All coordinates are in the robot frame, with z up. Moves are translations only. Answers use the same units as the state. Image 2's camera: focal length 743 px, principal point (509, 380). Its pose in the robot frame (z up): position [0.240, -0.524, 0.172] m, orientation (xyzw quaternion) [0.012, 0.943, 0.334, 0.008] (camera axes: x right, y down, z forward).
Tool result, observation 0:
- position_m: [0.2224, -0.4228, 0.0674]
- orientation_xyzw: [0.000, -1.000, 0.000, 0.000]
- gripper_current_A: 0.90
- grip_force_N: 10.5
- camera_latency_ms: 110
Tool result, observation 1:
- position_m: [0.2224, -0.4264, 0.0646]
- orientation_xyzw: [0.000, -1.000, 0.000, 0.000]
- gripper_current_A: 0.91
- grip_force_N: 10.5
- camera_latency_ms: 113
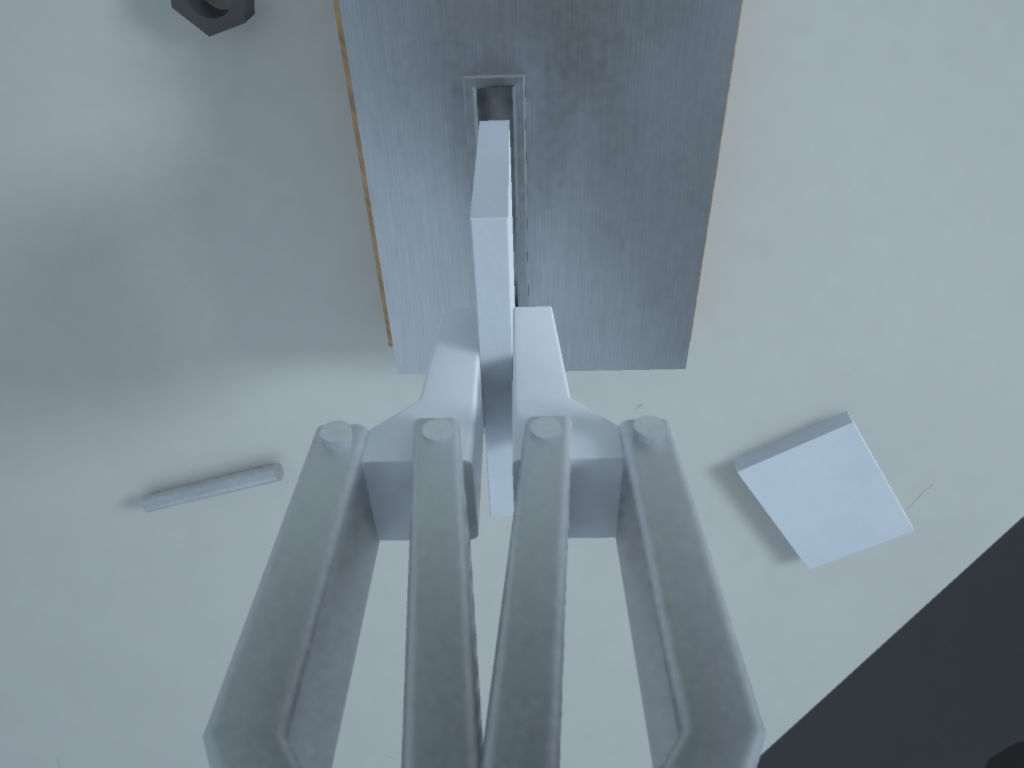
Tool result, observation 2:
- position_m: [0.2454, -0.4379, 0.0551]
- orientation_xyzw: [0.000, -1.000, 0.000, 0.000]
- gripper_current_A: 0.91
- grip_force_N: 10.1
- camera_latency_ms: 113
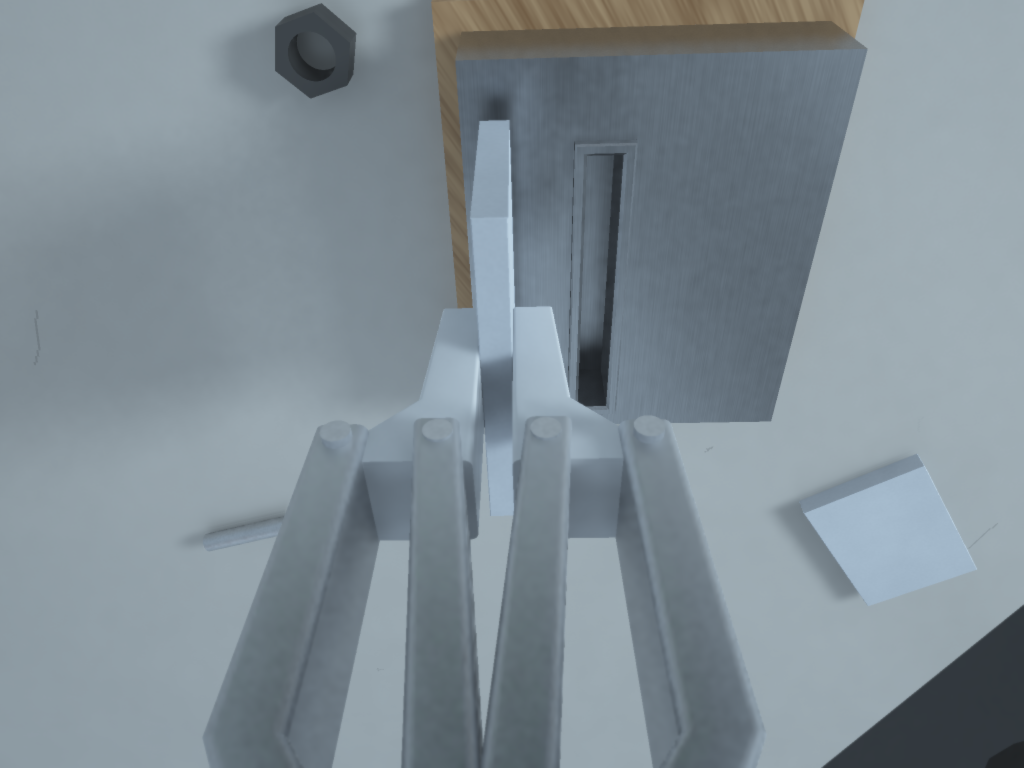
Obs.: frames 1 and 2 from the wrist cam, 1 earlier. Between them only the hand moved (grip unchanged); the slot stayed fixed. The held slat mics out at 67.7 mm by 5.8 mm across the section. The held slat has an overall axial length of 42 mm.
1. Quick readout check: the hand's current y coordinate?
-0.4379
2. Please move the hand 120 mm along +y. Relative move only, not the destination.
[0.0000, 0.1200, 0.0000]
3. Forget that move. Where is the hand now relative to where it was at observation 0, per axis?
[0.0230, -0.0151, -0.0123]
